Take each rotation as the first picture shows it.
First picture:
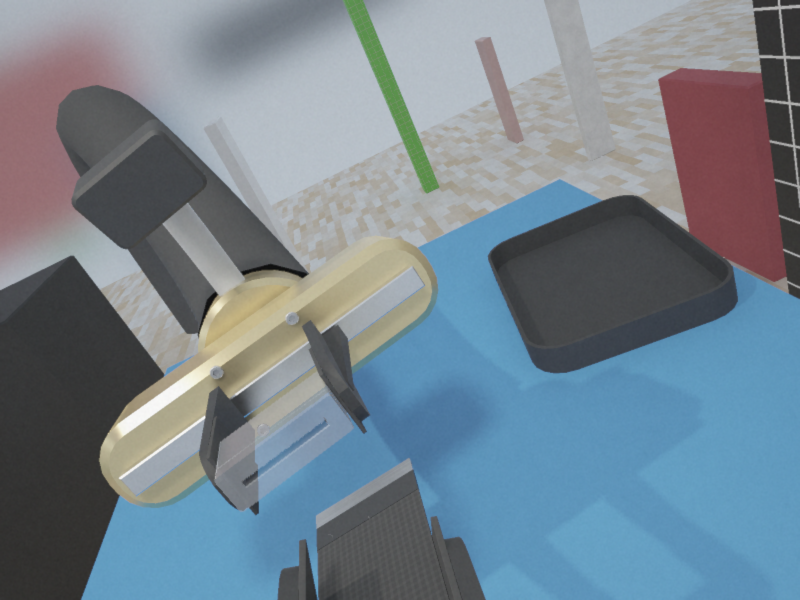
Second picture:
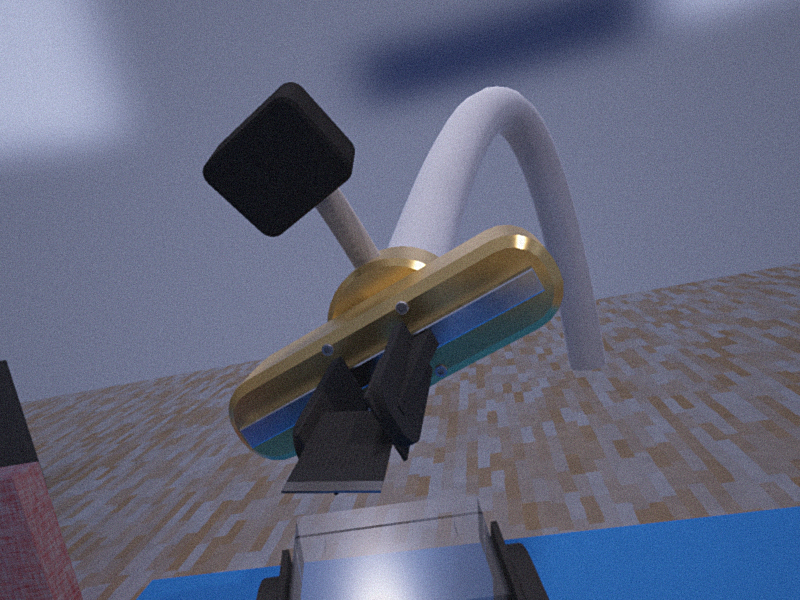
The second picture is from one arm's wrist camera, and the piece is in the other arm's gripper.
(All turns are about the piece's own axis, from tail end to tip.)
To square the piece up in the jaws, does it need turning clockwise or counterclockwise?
Clockwise

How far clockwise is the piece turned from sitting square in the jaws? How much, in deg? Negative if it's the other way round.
-27
